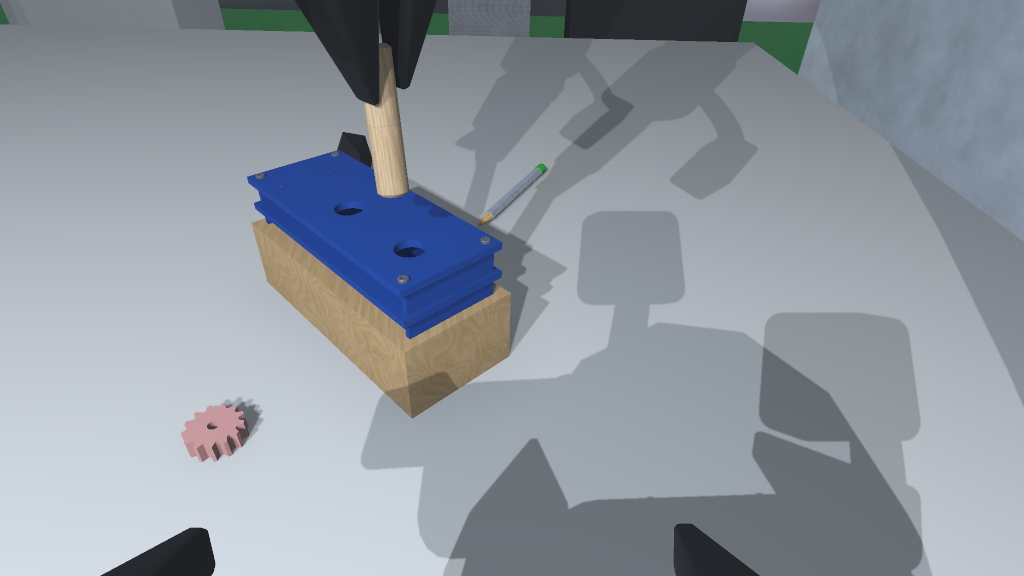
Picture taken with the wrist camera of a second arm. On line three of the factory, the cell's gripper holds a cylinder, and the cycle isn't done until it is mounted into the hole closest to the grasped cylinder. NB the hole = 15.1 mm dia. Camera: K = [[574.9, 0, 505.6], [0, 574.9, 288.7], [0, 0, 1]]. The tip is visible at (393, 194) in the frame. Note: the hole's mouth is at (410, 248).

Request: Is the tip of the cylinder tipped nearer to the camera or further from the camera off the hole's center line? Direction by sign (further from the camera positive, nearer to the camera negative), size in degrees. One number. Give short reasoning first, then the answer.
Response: If it were straight, the cylinder would be seen about 64° from end-on
It's seen about 74° from end-on
Its back end leans 74 - 64 = 10° further from the camera, so its tip points nearer to the camera
Final answer: -10
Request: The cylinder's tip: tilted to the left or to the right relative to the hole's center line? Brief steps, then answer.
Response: Tip at (393, 194)
30 mm back along its center line: (383, 121)
If it were straight, that would be at (386, 125)
The difference has a component of 2.6 px to the left
At about 2.55 px/mm, that's 2.6 / 2.55 = 1.0 mm
Its back end leans asin(1.0 / 30) = 2° that way, so its tip points to the right
Final answer: right
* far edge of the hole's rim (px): (409, 240)
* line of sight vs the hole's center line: 58°
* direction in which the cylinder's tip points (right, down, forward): [0.05, 0.90, 0.44]
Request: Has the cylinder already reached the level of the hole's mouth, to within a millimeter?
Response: no
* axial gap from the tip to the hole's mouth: 27.9 mm
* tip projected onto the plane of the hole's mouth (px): (399, 249)
